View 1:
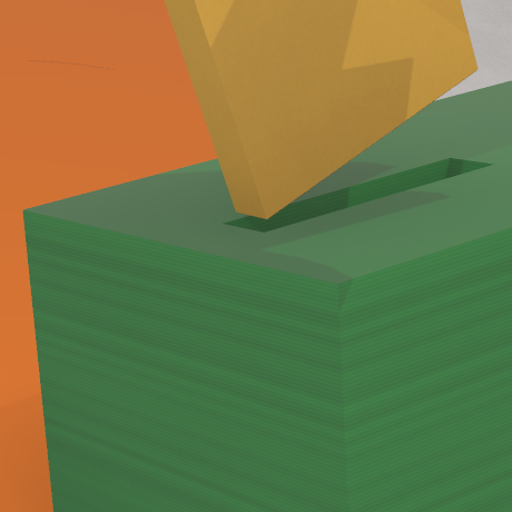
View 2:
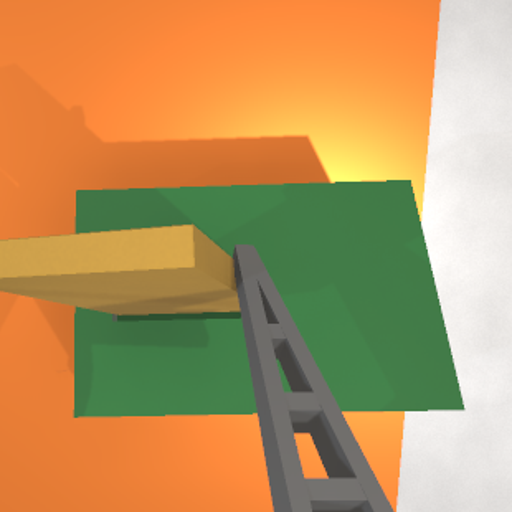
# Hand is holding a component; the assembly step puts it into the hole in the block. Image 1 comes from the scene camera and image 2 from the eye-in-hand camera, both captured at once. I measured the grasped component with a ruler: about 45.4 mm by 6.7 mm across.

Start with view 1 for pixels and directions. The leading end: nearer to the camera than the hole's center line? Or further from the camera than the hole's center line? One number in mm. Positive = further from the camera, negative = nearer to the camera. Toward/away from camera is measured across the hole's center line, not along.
+0.2

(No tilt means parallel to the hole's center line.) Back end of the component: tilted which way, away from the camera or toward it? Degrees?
Toward the camera, 13.2°

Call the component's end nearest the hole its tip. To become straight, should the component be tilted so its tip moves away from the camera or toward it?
It should be tilted so its tip moves toward the camera.

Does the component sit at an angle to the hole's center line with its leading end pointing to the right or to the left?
Right

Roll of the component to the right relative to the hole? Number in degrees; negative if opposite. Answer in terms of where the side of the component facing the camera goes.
-1.2

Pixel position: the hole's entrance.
(362, 193)

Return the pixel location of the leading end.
(359, 140)

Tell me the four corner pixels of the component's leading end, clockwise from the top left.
(236, 213), (445, 66), (478, 70), (267, 220)

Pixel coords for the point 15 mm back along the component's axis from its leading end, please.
(333, 50)

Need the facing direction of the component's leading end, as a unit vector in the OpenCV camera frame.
[0.36, 0.83, 0.43]

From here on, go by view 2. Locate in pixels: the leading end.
(189, 301)

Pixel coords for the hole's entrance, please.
(187, 304)

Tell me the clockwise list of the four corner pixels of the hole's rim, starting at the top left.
(111, 291), (261, 287), (265, 317), (112, 321)

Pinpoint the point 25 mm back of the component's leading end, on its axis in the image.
(166, 292)

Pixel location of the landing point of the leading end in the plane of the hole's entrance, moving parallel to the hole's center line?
(187, 304)

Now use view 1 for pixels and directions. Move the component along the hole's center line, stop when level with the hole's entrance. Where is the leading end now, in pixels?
(362, 192)
